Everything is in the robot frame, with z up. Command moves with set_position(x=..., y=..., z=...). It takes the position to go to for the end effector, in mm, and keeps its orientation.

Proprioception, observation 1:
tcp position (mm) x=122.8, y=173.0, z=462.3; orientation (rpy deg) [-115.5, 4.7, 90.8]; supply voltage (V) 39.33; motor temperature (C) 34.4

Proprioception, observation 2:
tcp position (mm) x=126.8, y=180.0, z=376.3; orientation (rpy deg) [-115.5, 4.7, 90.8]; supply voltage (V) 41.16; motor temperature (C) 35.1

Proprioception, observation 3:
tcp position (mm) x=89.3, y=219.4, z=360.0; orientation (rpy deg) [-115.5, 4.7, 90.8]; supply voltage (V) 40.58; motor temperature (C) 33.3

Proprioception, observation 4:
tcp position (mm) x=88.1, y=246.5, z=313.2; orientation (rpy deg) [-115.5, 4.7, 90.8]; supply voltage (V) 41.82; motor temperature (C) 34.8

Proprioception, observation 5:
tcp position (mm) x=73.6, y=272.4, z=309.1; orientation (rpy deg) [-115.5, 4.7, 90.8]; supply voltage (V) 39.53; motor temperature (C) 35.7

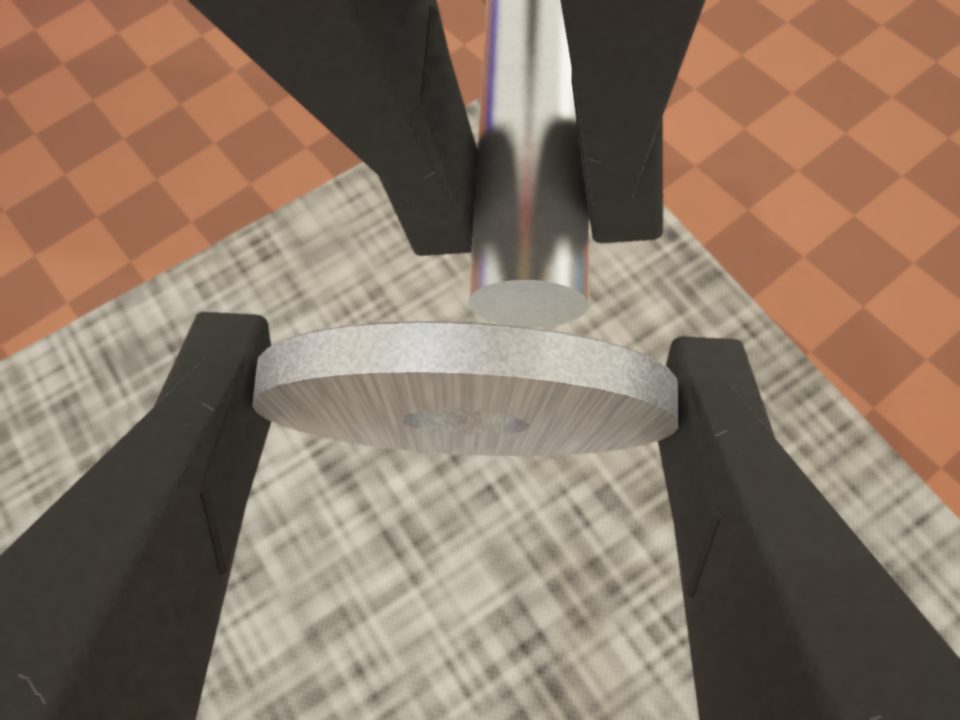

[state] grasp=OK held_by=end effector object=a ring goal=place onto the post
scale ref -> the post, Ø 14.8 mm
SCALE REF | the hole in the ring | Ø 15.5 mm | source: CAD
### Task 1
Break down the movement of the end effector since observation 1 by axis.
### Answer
x=-49.2, y=99.4, z=-153.2

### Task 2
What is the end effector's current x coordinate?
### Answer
73.6
